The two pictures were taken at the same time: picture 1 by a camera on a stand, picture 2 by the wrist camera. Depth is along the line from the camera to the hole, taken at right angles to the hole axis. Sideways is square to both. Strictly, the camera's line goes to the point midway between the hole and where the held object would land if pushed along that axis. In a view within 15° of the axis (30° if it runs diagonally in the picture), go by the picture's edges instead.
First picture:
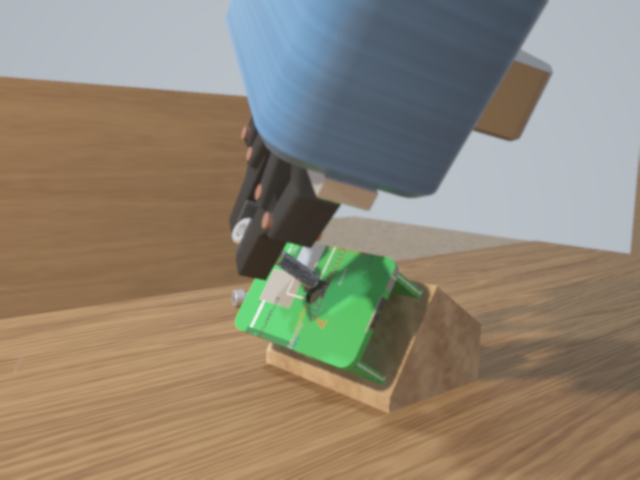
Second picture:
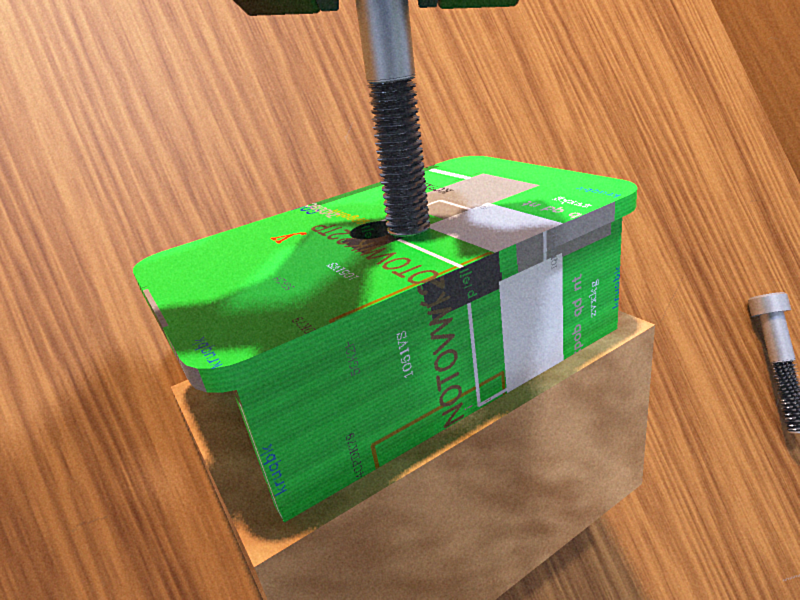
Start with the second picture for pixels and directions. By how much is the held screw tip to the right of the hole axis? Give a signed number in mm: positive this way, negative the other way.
4.7

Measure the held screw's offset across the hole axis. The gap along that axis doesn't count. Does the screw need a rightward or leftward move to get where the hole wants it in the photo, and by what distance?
Leftward, 4.7 mm

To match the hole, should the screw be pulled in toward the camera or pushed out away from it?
Pushed out

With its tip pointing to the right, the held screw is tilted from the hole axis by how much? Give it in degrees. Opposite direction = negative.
-2
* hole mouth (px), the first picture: (313, 294)
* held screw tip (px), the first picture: (312, 281)
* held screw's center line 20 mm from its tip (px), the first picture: (276, 254)
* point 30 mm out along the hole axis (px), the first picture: (256, 256)
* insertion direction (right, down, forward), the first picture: [0.60, 0.48, 0.64]
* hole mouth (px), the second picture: (373, 229)
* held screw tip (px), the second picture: (408, 229)
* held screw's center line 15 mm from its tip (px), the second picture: (395, 112)
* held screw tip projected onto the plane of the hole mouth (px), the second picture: (409, 230)
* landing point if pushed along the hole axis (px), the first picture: (313, 281)

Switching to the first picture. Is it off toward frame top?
Yes

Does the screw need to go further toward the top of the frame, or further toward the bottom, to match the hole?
Further toward the bottom
